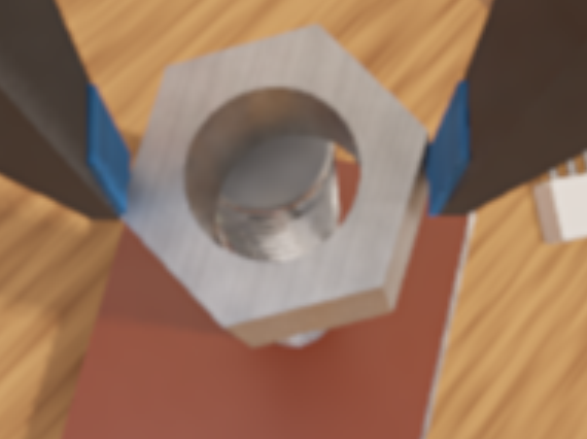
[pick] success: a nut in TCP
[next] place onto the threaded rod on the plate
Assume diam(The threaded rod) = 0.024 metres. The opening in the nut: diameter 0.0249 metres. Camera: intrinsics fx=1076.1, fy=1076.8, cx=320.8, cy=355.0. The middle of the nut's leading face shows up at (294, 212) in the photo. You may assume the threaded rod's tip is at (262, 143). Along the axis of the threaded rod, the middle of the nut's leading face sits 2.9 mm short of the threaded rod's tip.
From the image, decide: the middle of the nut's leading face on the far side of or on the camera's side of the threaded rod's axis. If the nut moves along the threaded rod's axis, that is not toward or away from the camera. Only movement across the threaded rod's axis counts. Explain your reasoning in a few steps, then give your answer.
Leading end at (294, 212), threaded rod at (262, 143)
Gap along the axis ≈ 2.9 mm
Pushed straight on, it lands at (295, 218)
Its miss has a component of 79.5 px towards the camera
Scale that way ≈ 5.86 px/mm
Offset = 79.5 / 5.86 = 13.6 mm
Final answer: camera's side
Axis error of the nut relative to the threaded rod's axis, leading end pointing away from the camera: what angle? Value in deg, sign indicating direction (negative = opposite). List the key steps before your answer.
Leading end at (294, 212)
20 mm back along its center line: (271, 173)
If it were straight, that would be at (287, 161)
The difference has a component of 9.1 px towards the camera
At about 6.78 px/mm, that's 9.1 / 6.78 = 1.3 mm
Its back end leans asin(1.3 / 20) = 4° that way, so its leading end points away from the camera
Final answer: 4
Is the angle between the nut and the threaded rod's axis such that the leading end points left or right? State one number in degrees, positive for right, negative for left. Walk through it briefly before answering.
Leading end at (294, 212)
20 mm back along its center line: (271, 173)
If it were straight, that would be at (287, 161)
The difference has a component of 17.5 px left
At about 7.24 px/mm, that's 17.5 / 7.24 = 2.4 mm
Its back end leans asin(2.4 / 20) = 7° that way, so its leading end points right
Final answer: 7
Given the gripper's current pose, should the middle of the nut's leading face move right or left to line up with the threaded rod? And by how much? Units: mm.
3.3 mm left
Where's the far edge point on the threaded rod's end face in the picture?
(252, 82)
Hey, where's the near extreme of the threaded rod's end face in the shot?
(272, 206)
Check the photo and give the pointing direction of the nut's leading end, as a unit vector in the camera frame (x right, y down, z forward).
[0.13, 0.13, 0.98]
